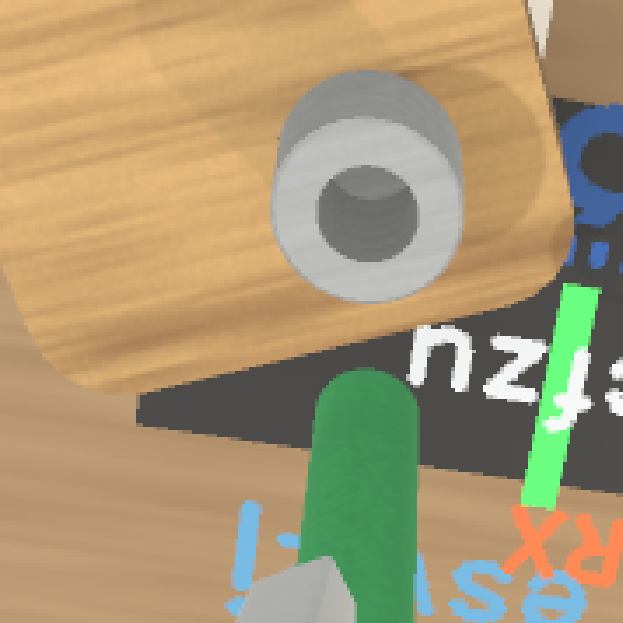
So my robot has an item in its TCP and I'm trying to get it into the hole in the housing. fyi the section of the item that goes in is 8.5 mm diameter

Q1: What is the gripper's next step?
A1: Shift the item 0.8 mm left and 9.1 mm to the near side. Then slide it straight in.
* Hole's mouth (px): (367, 214)
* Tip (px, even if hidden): (367, 413)
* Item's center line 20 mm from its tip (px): (359, 524)
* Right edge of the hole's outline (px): (418, 218)
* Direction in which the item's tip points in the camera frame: [-0.08, -0.54, 0.84]
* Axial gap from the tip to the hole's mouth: 21.2 mm
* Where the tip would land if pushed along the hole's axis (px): (371, 311)
